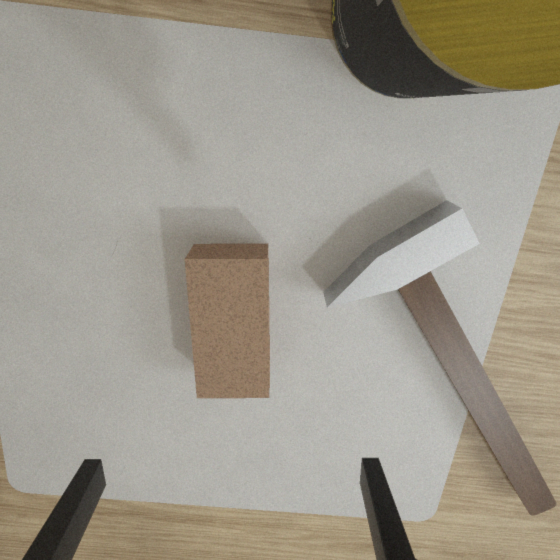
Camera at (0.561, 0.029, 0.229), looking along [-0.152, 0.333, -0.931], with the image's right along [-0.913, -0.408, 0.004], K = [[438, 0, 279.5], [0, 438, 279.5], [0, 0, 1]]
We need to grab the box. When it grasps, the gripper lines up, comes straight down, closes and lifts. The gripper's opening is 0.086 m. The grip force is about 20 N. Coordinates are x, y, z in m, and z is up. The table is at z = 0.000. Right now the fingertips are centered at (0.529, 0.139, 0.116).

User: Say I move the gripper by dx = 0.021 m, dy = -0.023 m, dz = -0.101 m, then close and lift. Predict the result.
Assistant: It's held firmly, and lifts cleanly.

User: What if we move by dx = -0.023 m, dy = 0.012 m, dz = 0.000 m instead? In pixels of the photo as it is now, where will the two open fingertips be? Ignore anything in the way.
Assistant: (157, 516) and (401, 515)

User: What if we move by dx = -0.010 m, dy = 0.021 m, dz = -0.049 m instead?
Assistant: (152, 429) and (339, 428)

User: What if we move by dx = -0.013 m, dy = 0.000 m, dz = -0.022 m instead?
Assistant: (157, 439) and (380, 438)

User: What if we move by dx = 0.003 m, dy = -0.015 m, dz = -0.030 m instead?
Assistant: (135, 381) and (358, 380)

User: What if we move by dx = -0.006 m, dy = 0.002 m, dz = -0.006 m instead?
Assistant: (126, 469) and (371, 467)

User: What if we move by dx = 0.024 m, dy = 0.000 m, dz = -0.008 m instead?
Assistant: (46, 432) and (295, 430)

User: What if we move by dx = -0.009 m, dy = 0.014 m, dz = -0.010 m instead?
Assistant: (126, 487) and (359, 485)

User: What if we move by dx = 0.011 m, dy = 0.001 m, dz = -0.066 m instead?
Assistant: (132, 358) and (314, 357)
